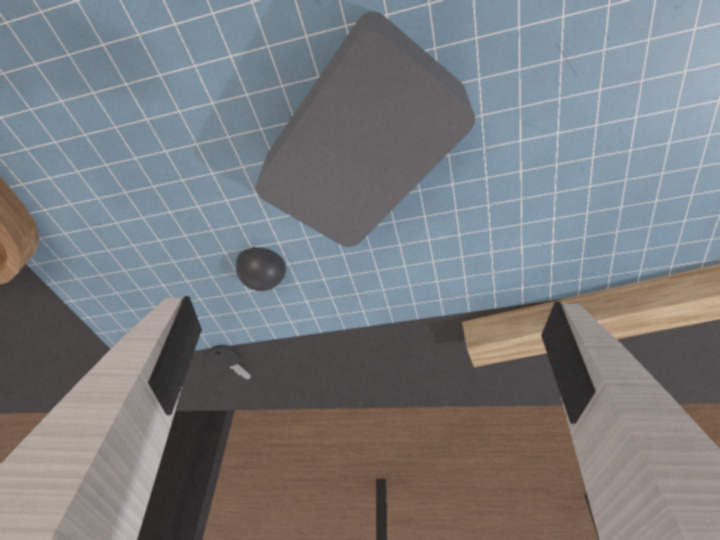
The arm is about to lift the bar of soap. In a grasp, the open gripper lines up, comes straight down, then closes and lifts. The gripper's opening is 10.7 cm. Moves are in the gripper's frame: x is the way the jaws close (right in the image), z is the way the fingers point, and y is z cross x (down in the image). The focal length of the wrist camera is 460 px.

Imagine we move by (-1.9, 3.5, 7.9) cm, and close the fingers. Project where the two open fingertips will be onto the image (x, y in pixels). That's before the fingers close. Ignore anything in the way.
(222, 238) and (442, 241)

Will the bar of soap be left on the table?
Yes
